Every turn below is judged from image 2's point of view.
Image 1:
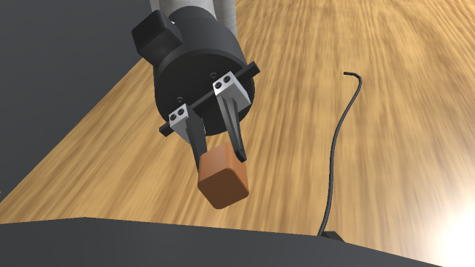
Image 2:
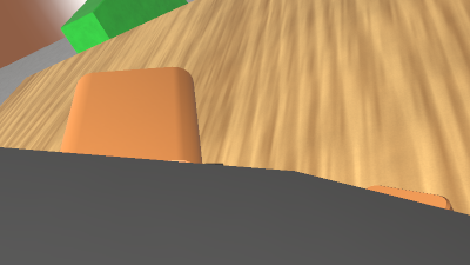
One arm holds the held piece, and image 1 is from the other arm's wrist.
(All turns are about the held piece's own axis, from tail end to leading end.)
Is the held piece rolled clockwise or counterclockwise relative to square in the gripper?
counterclockwise

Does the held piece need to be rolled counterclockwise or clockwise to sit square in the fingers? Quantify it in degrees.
5° clockwise
